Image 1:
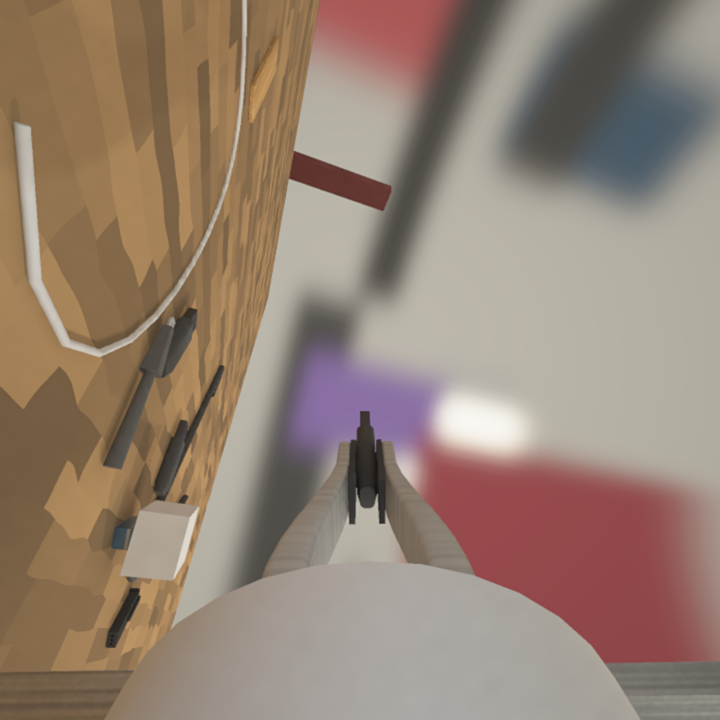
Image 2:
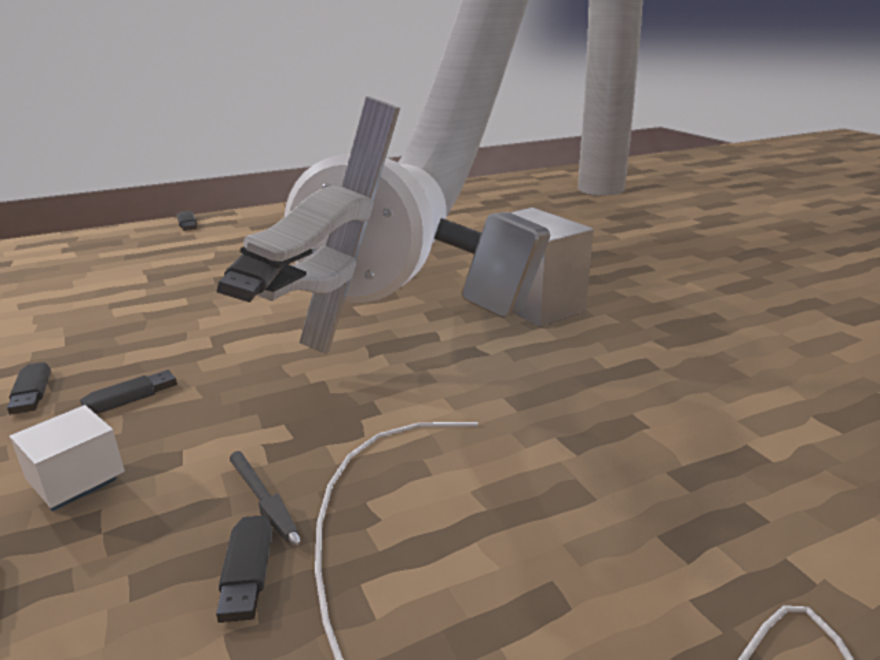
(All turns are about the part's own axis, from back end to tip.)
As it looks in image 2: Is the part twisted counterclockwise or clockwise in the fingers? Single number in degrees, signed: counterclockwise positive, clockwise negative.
0.0
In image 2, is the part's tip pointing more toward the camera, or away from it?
Toward
